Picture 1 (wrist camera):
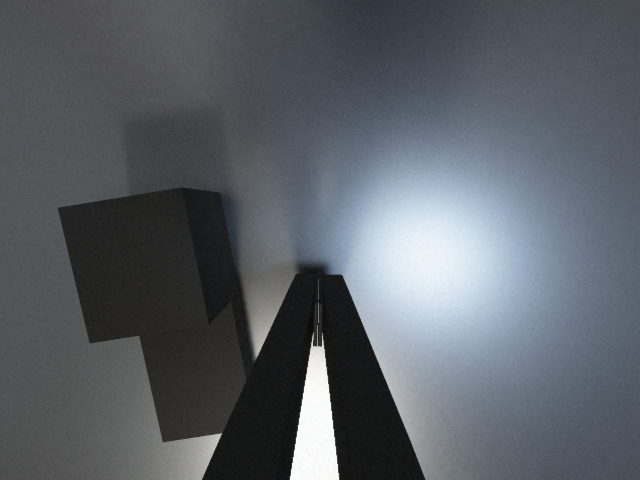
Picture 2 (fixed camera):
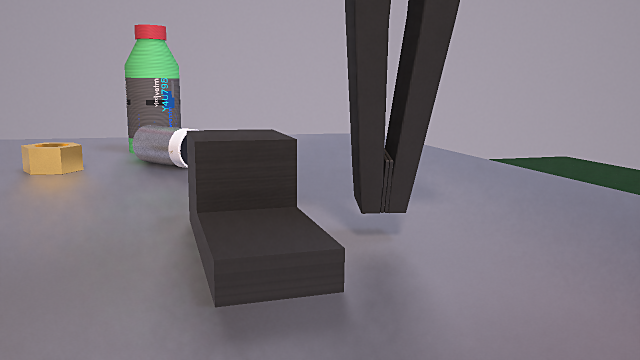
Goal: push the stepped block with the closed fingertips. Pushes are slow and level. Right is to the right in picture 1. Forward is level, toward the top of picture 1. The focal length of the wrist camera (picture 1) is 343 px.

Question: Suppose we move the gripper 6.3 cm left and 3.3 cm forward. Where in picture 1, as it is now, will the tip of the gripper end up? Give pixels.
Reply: (178, 221)

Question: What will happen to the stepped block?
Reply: It slides, and turns counterclockwise by about 25° (seen from above).

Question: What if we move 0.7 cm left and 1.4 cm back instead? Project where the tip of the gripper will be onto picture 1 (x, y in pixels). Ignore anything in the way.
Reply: (302, 322)

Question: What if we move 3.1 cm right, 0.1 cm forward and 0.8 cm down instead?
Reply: (383, 287)
